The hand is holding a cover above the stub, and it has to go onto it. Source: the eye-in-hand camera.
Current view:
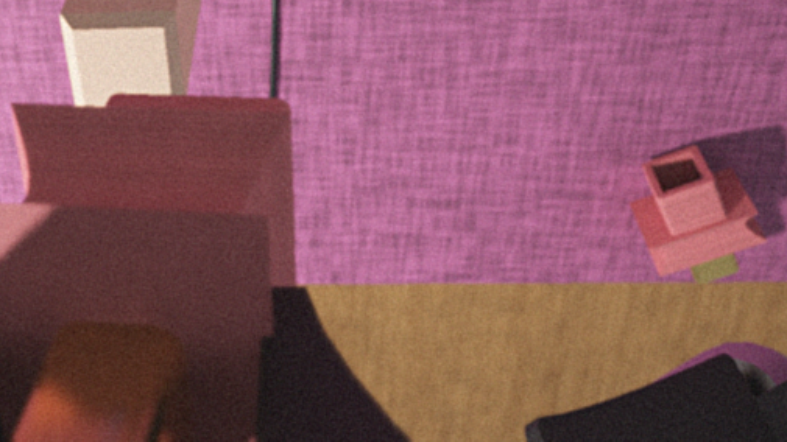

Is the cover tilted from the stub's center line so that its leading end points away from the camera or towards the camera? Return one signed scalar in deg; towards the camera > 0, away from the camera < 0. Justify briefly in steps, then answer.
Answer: Leading end at (203, 172)
30 mm back along its center line: (143, 350)
If it were straight, that would be at (181, 373)
The difference has a component of 14.5 px towards the camera
At about 7.13 px/mm, that's 14.5 / 7.13 = 2.0 mm
Its back end leans asin(2.0 / 30) = 4° that way, so its leading end points away from the camera
Final answer: -4
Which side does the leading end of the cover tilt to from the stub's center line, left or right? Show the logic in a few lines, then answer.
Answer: Leading end at (203, 172)
30 mm back along its center line: (143, 350)
If it were straight, that would be at (181, 373)
The difference has a component of 41.9 px left
At about 10.46 px/mm, that's 41.9 / 10.46 = 4.0 mm
Its back end leans asin(4.0 / 30) = 8° that way, so its leading end points right
Final answer: right
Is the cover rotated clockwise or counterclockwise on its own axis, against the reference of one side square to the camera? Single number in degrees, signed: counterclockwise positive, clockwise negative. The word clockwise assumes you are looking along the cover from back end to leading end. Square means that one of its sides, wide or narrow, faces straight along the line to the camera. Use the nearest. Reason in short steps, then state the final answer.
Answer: Across its leading end, its midline runs from (115, 169) to (293, 176)
Square to the camera, that would run from (117, 144) to (289, 201)
So it's rolled about 19° counterclockwise
Final answer: 19
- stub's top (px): (122, 67)
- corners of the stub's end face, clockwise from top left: (71, 30), (163, 27), (171, 102), (84, 105)
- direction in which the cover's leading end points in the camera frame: [0.12, -0.43, 0.89]
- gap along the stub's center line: 22.4 mm
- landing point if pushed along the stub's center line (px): (215, 69)
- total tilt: 9°
